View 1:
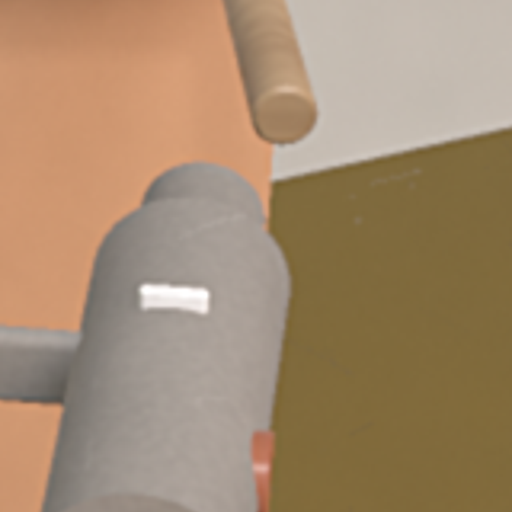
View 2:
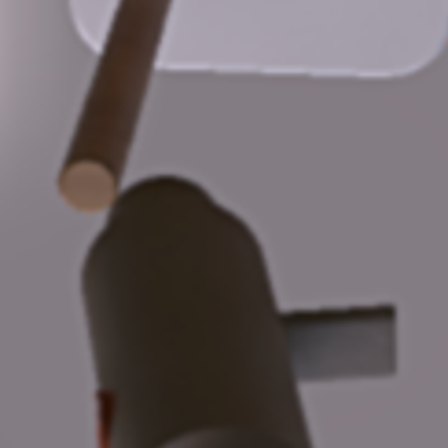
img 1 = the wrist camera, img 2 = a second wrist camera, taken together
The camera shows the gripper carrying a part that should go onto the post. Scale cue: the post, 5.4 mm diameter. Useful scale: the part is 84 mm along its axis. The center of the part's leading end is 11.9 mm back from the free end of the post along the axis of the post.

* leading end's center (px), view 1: (202, 214)
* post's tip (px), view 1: (285, 117)
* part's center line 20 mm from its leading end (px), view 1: (176, 359)
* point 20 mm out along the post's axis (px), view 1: (319, 244)
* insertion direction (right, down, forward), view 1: [-0.05, -0.52, 0.85]
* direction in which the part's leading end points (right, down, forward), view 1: [0.14, -0.52, 0.84]
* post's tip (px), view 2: (87, 186)
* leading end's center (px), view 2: (163, 227)
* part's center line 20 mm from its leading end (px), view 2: (187, 340)
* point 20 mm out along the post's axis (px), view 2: (55, 290)
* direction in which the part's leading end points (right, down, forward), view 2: [-0.14, -0.43, 0.89]
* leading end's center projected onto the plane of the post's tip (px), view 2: (176, 168)
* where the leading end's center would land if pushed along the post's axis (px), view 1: (188, 140)
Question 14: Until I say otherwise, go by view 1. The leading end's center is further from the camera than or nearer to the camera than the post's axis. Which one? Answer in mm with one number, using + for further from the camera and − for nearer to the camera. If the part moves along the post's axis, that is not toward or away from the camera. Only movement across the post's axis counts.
0
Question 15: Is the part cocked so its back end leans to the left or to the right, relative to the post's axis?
left
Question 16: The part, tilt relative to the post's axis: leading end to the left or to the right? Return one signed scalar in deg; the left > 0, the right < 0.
-10
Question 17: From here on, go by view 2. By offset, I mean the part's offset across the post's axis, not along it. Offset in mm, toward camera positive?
4 mm
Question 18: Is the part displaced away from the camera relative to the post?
No
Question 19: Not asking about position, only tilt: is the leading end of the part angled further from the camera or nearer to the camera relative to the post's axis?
further
